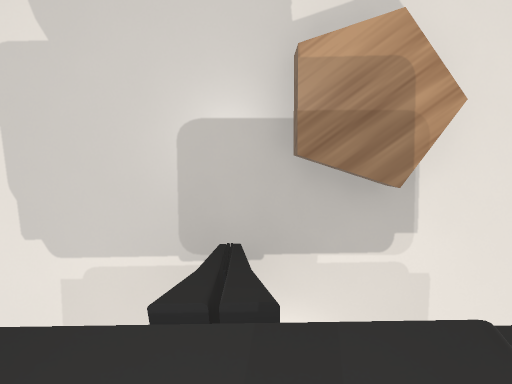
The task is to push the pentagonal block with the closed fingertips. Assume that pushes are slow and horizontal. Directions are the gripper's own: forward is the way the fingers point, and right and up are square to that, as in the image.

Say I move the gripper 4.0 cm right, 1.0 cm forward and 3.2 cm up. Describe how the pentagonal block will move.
It slides, and turns counterclockwise by about 15° (seen from above).

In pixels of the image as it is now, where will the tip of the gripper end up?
(356, 149)
